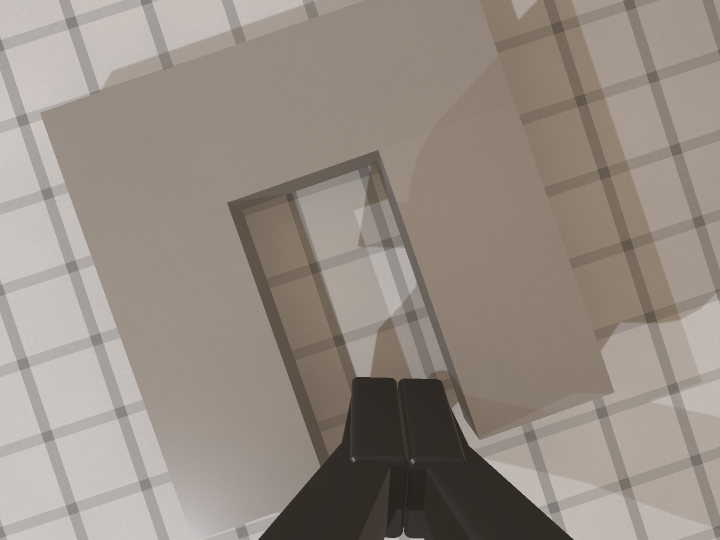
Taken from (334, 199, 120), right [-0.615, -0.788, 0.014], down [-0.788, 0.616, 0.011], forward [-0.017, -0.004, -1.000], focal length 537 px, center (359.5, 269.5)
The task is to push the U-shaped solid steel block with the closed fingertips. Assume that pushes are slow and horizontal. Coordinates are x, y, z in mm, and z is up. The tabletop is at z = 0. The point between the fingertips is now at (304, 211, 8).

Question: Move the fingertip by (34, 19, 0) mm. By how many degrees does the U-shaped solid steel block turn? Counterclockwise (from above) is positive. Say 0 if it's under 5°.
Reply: -24

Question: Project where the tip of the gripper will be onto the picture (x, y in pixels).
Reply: (223, 338)

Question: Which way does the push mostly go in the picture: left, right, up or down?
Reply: left

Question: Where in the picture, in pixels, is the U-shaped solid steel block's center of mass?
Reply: (324, 234)

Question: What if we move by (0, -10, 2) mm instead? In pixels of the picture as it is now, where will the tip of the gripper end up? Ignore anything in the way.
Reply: (435, 384)

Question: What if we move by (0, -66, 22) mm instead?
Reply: (712, 206)

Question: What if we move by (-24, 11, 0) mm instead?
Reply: (424, 534)
